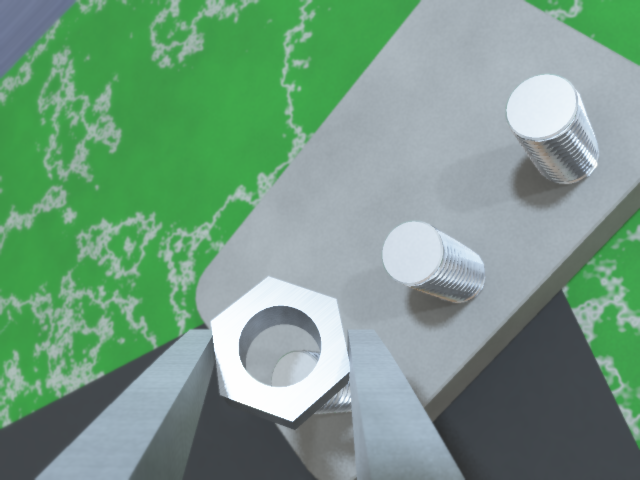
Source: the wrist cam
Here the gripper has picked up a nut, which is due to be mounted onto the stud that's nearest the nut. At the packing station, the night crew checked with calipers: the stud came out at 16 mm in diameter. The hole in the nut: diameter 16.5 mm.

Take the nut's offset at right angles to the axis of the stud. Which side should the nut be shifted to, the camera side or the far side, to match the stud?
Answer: The far side, 7.5 mm.
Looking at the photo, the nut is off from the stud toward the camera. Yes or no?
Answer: Yes
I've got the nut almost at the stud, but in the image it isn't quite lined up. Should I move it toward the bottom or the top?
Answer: bottom
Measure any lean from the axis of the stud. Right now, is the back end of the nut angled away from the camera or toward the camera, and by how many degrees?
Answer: Toward the camera, 30 degrees
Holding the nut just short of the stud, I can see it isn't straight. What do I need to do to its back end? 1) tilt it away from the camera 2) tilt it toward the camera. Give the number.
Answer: 1
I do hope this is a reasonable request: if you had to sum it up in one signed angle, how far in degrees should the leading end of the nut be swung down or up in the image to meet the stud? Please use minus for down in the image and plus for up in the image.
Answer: +12°
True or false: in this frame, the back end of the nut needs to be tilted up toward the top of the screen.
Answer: False
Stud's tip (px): (295, 381)
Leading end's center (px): (283, 361)
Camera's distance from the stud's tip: 15.5 cm
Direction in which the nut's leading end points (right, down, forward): [0.00, 0.41, 0.91]
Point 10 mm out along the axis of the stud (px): (272, 381)
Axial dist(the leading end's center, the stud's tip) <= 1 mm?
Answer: No
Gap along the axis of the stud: 17.1 mm
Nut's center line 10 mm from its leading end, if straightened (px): (256, 358)
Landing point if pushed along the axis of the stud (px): (323, 363)
